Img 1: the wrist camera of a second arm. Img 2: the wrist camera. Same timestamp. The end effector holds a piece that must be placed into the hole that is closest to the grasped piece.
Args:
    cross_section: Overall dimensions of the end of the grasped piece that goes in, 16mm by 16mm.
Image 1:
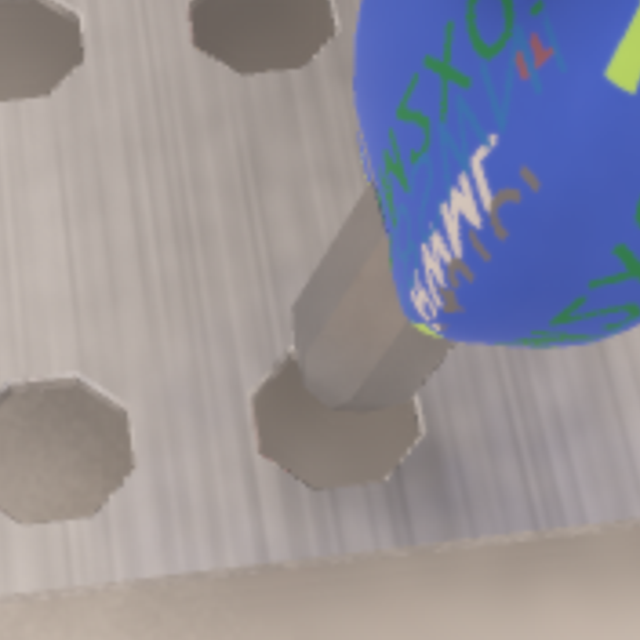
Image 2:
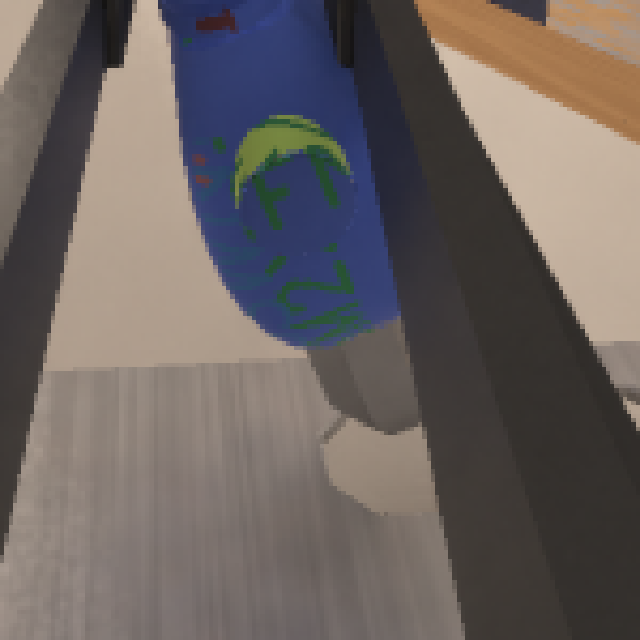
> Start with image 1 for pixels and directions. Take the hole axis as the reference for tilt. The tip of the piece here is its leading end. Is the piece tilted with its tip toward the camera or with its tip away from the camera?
It's tilted 8° with its tip toward the camera.
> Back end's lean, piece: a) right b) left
a
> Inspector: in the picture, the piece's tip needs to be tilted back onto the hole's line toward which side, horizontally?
Right
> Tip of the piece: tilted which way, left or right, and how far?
20° to the left
